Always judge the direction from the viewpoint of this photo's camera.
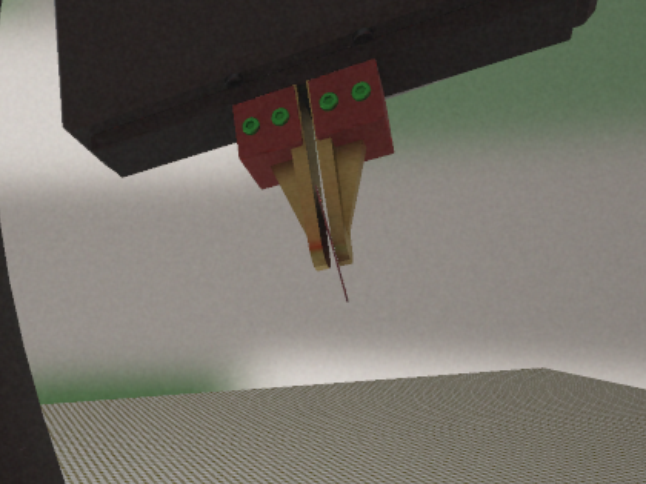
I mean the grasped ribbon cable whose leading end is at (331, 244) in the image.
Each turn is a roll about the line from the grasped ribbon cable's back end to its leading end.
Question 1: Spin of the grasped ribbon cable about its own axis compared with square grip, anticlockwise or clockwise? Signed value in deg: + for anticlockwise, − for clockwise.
4
